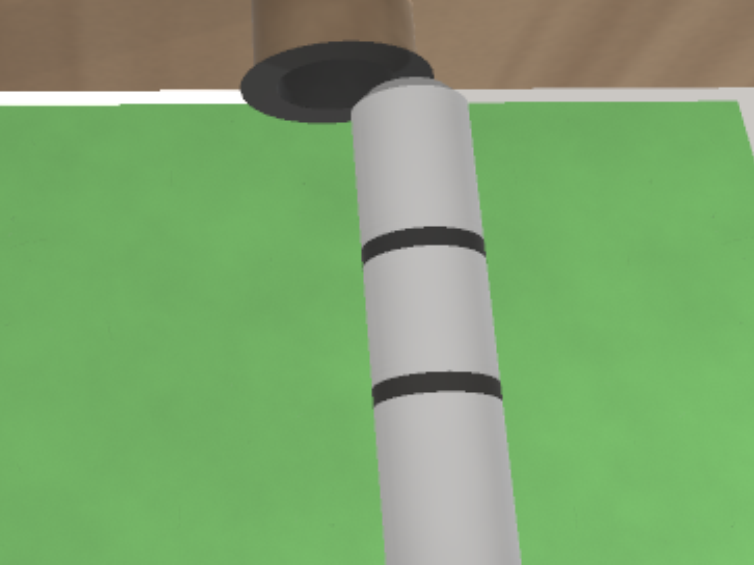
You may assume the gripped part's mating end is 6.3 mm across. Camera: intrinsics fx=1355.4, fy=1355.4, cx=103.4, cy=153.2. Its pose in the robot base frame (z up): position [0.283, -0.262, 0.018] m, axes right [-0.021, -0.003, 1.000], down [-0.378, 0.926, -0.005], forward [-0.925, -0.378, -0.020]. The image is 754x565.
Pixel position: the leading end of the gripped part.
(407, 95)

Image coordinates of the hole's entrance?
(335, 84)

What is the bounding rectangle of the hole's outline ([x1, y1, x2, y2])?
[276, 58, 396, 108]

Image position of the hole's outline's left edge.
(276, 89)

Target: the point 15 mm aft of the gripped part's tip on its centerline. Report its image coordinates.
(433, 358)

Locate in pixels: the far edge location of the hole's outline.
(339, 108)

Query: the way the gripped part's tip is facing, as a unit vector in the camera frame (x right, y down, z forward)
[0.00, -0.92, 0.40]

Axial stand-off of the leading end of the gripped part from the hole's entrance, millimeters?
1 mm

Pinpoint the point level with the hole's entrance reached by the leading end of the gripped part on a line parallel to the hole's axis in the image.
(405, 72)

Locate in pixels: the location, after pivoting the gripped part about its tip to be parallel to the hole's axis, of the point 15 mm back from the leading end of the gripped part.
(431, 360)

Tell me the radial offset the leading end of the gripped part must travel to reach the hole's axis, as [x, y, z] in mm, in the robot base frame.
[-1.5, 0.0, -3.7]

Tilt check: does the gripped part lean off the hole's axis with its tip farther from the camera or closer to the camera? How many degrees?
1 deg farther

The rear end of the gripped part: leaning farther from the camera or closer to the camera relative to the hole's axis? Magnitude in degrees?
1 deg closer

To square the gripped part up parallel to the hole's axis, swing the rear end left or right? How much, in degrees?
0 deg

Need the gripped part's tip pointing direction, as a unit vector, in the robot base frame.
[-0.03, -1.00, 0.00]

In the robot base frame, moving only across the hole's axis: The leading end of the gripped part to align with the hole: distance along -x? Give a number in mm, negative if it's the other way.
1
